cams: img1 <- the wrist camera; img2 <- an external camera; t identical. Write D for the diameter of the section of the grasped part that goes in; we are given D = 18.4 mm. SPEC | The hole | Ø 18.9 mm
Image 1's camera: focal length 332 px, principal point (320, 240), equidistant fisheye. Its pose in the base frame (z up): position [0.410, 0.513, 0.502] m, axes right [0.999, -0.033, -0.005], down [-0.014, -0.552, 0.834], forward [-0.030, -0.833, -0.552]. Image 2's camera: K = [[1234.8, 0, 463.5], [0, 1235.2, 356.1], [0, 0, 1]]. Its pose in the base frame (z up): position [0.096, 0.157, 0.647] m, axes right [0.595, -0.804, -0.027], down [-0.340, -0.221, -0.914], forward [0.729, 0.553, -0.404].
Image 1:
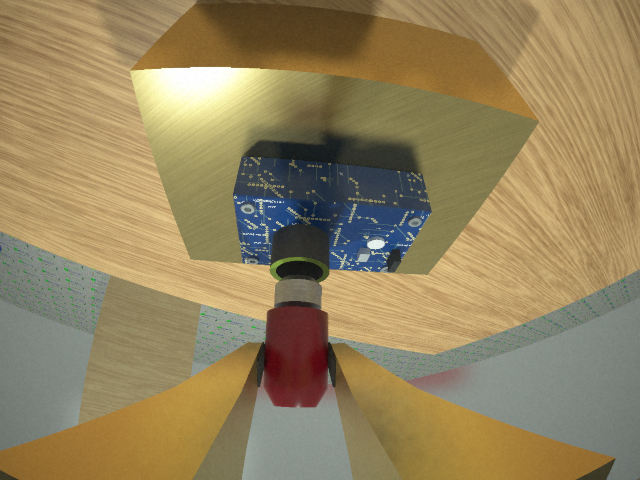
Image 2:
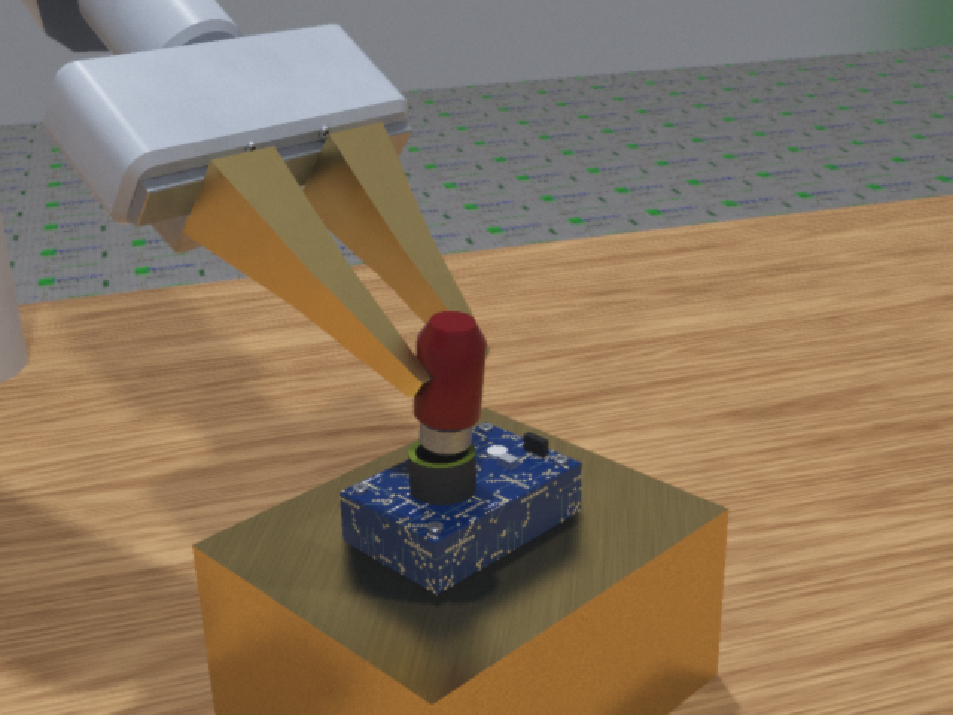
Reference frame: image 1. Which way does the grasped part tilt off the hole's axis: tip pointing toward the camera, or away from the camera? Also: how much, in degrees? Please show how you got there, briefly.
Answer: Tip at (298, 280)
30 mm back along its center line: (296, 355)
If it were straight, that would be at (296, 353)
The difference has a component of 2.3 px away from the camera
At about 0.63 px/mm, that's 2.3 / 0.63 = 3.7 mm
Its rear end leans asin(3.7 / 30) = 7° that way, so its tip points toward the camera
So: toward, 7 deg
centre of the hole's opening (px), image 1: (299, 272)
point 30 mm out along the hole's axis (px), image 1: (296, 345)
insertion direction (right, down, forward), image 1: [0.01, -0.83, 0.55]
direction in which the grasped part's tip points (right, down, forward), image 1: [0.01, -0.89, 0.45]
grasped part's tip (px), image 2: (444, 446)
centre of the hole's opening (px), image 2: (441, 451)
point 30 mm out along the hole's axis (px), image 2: (438, 374)
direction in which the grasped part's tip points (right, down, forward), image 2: [-0.06, 0.88, 0.47]
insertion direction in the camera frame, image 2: [0.03, 0.91, 0.40]
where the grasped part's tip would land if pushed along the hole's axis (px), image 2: (445, 453)
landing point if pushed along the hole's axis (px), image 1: (299, 274)

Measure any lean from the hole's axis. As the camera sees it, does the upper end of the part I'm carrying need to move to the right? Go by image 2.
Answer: No

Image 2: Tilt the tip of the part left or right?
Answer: Right

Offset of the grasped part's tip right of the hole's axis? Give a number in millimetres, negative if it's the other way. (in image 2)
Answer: 1.1

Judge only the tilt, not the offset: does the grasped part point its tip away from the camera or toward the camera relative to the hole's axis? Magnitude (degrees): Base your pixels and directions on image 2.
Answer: away, 5 deg

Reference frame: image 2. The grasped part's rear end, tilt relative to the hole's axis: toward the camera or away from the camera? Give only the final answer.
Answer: toward
